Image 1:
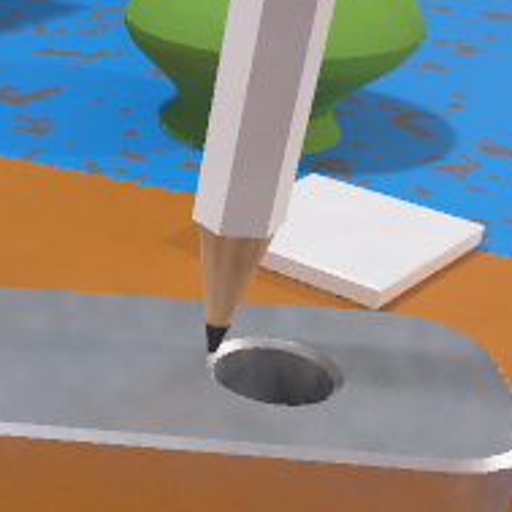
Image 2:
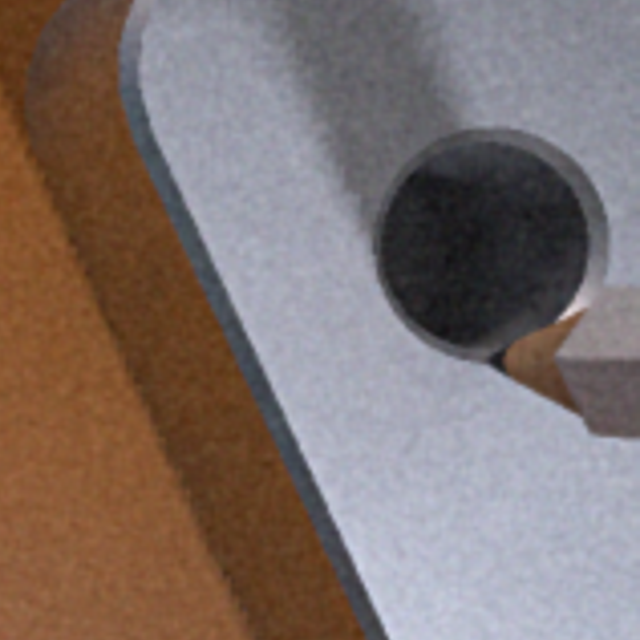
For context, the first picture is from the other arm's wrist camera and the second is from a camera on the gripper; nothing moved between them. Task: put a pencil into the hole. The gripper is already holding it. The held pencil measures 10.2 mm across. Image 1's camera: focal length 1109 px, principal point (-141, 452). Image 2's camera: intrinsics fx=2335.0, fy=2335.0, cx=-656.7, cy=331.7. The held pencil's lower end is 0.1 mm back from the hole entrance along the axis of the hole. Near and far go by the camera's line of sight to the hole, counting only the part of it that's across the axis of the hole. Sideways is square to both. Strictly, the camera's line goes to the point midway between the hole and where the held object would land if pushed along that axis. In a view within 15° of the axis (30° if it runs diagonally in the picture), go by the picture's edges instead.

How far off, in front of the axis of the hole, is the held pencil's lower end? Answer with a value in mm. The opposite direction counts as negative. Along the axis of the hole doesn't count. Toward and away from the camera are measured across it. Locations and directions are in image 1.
-1.6
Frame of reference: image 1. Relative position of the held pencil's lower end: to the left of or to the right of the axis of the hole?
Left
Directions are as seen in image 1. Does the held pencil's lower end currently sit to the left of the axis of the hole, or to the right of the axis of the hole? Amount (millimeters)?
Left, 7.5 mm
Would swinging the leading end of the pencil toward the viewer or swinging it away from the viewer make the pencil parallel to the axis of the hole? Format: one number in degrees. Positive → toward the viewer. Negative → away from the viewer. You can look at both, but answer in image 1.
0
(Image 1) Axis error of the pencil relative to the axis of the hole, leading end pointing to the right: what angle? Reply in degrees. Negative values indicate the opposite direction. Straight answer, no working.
0
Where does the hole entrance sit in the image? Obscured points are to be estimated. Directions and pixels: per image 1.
(274, 370)
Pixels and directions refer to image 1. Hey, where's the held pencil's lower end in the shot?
(211, 351)
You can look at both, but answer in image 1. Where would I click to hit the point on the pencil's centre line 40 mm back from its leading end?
(279, 12)
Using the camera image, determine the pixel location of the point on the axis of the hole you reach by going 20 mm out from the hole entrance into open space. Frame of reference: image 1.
(311, 213)
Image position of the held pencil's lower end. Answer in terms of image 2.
(495, 361)
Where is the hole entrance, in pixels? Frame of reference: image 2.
(491, 245)
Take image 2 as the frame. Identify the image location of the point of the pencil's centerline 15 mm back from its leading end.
(619, 364)
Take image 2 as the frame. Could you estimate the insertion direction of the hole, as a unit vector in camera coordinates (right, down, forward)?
[0.00, 0.00, 1.00]
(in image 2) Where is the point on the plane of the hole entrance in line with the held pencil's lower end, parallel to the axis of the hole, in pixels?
(494, 361)
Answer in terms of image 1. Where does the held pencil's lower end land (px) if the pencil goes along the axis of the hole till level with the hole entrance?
(211, 352)
